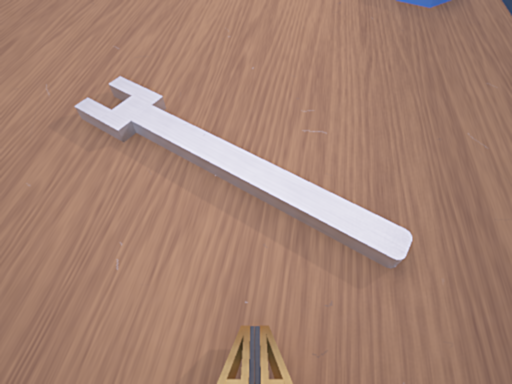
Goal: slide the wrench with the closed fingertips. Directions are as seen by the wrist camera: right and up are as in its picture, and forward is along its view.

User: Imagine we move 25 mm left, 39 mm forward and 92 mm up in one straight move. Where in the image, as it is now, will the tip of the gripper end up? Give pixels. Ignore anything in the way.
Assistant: (205, 116)

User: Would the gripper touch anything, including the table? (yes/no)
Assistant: no
